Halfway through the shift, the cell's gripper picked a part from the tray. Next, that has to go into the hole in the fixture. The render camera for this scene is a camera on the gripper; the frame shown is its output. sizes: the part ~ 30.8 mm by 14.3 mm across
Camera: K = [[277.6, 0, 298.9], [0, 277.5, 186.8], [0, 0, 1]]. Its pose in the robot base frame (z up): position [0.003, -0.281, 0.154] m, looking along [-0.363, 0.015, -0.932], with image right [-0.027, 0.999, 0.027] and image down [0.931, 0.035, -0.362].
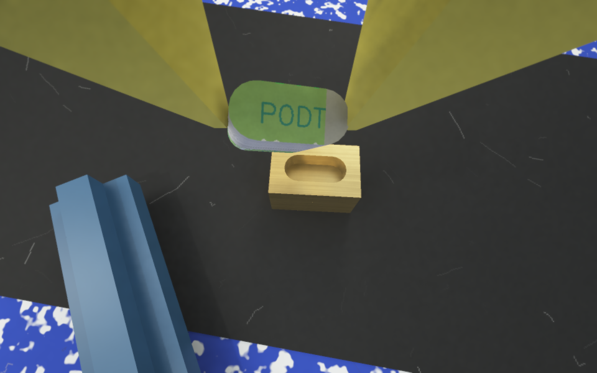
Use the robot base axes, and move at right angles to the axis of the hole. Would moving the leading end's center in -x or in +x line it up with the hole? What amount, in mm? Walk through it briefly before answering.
Move right ≈ 20.5 mm, along [-0.01, 1.00, 0.00]
Move away from the camera ≈ 2.2 mm, along [-1.00, -0.01, 0.00]
x: 20.5 × -0.01 + 2.2 × -1.0 = -2.4 mm
Final answer: -x, 2.4 mm
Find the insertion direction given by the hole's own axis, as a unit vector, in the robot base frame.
[0.00, 0.00, -1.00]
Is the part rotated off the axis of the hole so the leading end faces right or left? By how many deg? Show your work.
Leading end at (269, 133)
30 mm back along its center line: (285, 119)
If it were straight, that would be at (261, 75)
The difference has a component of 25.9 px right
At about 3.59 px/mm, that's 25.9 / 3.59 = 7.2 mm
Its rear end leans asin(7.2 / 30) = 14° that way, so its leading end points left
Final answer: left, 14 deg
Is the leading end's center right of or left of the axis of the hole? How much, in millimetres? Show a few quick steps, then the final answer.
Leading end at (269, 133), hole at (315, 168)
Gap along the axis ≈ 35.1 mm
Pushed straight in, it lands at (274, 171)
Its miss has a component of 41.0 px left
Scale that way ≈ 1.99 px/mm
Offset = 41.0 / 1.99 = 20.6 mm
Final answer: left, 20.6 mm
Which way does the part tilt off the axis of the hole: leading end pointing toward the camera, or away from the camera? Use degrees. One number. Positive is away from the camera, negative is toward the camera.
+25
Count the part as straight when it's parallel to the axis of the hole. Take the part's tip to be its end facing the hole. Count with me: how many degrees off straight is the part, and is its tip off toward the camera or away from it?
25 degrees, away from the camera.
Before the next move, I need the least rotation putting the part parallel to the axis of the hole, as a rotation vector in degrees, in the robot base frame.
[15, -24, 0]
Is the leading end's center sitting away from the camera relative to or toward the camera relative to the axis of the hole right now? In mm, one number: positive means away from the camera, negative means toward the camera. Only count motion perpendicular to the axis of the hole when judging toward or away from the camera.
-2.2
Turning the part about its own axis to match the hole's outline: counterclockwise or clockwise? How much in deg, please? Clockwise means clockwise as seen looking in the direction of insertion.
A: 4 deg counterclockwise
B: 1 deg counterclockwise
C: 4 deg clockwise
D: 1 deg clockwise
C
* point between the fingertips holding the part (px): (286, 120)
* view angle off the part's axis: 11 deg
